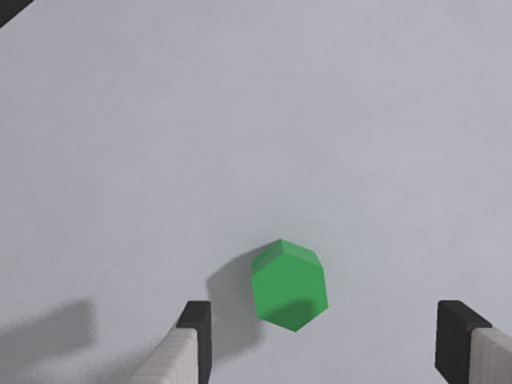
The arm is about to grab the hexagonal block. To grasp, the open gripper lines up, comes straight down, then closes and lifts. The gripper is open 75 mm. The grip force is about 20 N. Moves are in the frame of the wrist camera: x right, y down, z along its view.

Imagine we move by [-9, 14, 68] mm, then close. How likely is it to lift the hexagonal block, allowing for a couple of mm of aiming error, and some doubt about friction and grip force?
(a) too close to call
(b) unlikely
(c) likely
a

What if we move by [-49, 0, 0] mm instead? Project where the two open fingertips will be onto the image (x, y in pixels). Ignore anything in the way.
[66, 334] and [289, 334]
